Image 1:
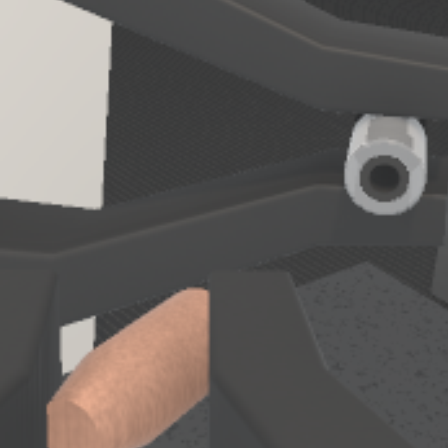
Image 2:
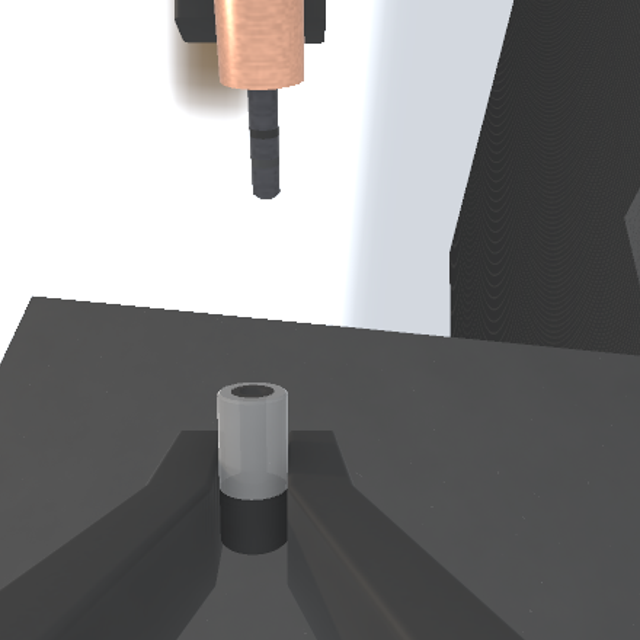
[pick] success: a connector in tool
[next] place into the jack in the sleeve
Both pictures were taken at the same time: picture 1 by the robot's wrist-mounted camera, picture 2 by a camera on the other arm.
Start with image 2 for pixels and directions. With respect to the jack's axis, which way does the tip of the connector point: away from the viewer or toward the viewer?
Away
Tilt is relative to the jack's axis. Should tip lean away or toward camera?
toward
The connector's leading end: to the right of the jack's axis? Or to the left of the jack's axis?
Right
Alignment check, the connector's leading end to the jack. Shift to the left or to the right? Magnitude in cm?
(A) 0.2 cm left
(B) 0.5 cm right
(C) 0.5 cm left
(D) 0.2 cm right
A
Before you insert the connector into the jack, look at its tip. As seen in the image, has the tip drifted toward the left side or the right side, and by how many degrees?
The right side, 2 degrees
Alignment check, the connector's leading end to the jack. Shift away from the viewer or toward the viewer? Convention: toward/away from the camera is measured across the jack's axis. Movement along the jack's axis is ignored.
Away
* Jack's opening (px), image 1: (384, 178)
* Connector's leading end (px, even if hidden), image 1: (269, 284)
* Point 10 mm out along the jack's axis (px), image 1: (381, 206)
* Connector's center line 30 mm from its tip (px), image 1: (110, 403)
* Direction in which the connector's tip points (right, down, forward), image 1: [0.49, -0.21, 0.84]
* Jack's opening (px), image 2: (252, 391)
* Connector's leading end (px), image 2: (266, 196)
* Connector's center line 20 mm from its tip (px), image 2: (259, 22)
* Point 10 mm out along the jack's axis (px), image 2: (251, 325)
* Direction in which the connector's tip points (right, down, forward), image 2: [0.01, 0.84, 0.54]
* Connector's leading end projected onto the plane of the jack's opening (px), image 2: (268, 416)
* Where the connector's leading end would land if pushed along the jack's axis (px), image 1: (297, 193)
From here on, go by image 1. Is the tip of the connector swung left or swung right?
It's swung right.
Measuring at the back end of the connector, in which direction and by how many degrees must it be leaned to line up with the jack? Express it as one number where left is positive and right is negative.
-21°
